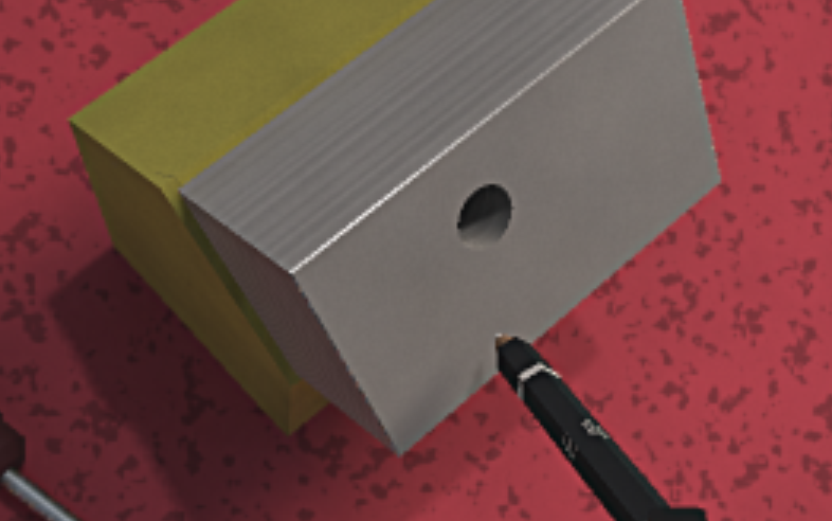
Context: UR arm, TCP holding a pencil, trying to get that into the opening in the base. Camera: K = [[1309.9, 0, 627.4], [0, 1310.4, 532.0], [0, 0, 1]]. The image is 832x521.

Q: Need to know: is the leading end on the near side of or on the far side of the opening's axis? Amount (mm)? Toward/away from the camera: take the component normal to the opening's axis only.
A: far side, 11.8 mm

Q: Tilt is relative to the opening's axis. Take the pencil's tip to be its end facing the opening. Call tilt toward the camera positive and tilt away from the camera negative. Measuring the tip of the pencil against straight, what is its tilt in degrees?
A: -21.8°

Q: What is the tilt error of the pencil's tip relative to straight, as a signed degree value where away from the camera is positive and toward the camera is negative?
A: +21.8°

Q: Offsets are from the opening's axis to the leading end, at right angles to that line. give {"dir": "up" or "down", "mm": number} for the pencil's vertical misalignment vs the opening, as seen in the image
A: {"dir": "down", "mm": 16.5}

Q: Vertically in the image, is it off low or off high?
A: Low

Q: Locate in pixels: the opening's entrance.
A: (485, 217)

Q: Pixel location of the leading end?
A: (497, 335)

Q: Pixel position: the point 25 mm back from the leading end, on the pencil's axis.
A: (541, 389)

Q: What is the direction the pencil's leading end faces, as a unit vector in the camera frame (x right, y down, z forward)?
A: [-0.37, -0.48, 0.80]

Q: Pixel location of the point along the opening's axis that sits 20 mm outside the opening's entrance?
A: (559, 261)

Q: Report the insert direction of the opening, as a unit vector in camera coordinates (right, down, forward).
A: [-0.67, -0.50, 0.54]

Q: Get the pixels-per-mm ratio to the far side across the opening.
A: 4.2

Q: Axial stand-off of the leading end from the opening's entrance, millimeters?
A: 6.1 mm

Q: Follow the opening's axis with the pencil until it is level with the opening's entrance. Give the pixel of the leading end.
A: (476, 321)

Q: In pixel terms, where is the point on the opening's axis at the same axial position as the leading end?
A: (507, 230)
